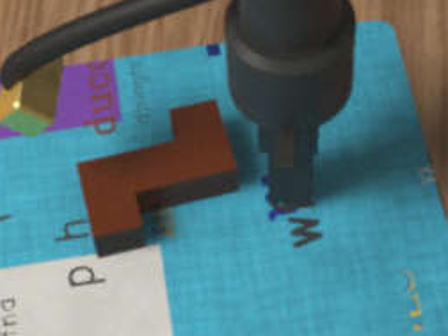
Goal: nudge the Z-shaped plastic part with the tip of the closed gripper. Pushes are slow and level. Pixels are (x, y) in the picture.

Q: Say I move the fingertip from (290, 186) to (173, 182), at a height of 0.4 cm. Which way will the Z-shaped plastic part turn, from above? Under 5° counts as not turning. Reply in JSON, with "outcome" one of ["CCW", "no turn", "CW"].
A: {"outcome": "no turn"}

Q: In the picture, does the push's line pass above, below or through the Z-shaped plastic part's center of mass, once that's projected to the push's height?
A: Through it

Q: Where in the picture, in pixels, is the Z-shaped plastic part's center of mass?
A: (158, 177)
